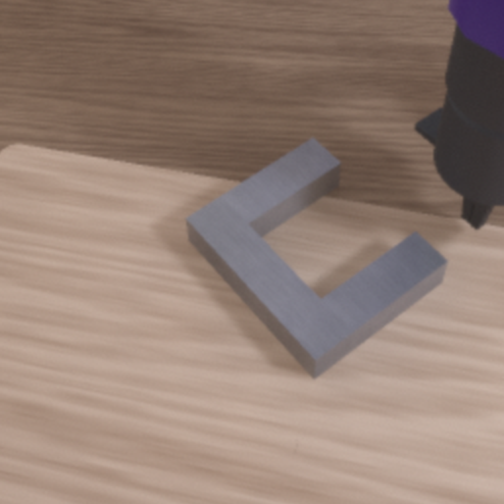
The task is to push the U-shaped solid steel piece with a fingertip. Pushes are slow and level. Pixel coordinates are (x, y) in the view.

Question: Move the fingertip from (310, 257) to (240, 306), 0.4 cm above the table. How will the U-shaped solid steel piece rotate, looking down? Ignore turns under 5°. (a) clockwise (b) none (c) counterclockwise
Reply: b

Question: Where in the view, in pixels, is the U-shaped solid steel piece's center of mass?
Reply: (301, 258)

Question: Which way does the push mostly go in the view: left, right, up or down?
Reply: left
